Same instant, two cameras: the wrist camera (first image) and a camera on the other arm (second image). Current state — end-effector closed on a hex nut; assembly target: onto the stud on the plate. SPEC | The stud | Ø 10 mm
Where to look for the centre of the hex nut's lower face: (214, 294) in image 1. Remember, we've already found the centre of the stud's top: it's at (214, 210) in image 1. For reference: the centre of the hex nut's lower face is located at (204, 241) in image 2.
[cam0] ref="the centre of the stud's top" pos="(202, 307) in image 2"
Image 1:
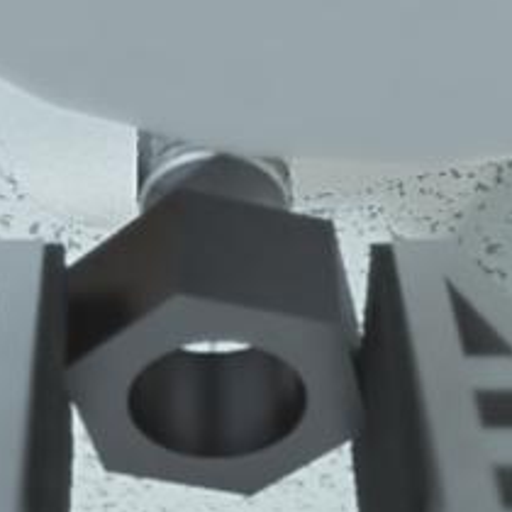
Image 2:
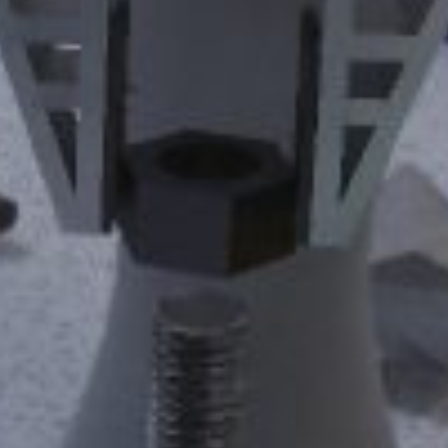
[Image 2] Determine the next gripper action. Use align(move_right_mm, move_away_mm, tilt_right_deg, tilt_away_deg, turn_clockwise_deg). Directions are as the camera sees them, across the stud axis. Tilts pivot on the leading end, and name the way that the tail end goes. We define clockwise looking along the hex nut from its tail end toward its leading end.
align(0.1, 0.0, 0, 0, 0)
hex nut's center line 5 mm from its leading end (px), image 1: (216, 356)
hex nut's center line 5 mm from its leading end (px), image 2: (206, 194)
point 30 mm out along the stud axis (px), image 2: (217, 22)
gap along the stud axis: 7.2 mm
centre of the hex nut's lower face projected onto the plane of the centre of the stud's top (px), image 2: (200, 307)
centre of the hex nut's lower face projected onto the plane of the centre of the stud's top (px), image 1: (212, 210)
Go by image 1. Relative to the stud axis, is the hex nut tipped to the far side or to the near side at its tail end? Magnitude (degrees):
0 deg
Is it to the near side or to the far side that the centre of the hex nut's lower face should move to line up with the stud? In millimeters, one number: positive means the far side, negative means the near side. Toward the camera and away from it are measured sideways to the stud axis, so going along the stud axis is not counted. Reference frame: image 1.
0.0
